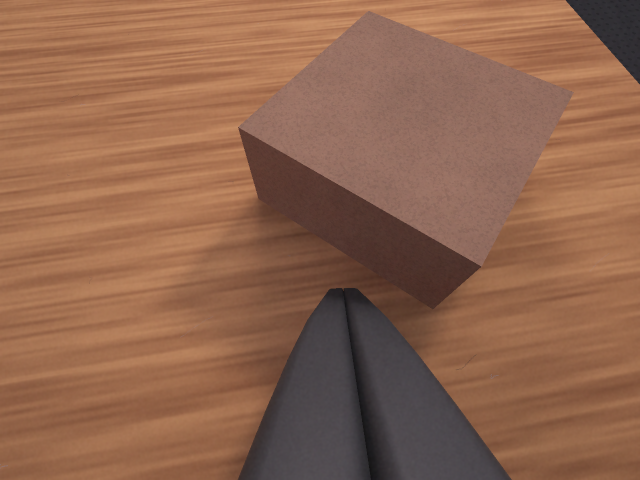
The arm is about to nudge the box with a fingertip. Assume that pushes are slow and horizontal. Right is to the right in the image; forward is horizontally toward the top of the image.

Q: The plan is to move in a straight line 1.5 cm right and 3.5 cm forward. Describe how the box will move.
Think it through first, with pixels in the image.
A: The push goes from (342, 296) to (376, 211).
In the image, it goes mostly up.
The center of mass is at (398, 151). Projected to the push's height, it's at (395, 161).
The push's line passes through the center of mass.
Pushing up, through the center of mass, slides it with almost no turn.
Answer: It slides along with almost no turn.
